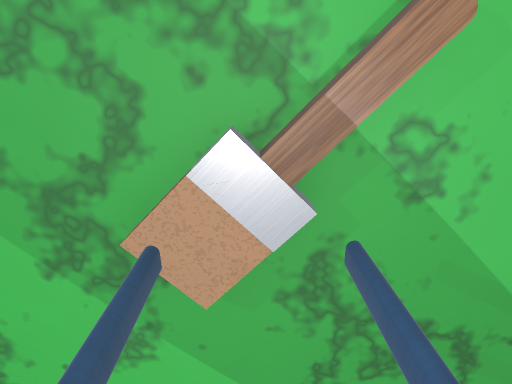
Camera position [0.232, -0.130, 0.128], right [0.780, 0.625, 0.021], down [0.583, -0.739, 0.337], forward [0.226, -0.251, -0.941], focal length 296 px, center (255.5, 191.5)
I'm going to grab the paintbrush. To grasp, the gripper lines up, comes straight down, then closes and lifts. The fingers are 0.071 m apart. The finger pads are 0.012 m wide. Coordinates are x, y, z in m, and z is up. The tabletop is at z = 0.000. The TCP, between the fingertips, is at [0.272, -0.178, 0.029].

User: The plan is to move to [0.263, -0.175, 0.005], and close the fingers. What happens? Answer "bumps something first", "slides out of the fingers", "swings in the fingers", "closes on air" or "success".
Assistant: bumps something first

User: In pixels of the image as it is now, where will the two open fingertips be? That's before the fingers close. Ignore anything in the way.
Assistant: [162, 213] and [319, 209]

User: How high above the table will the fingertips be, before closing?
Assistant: 0.005 m
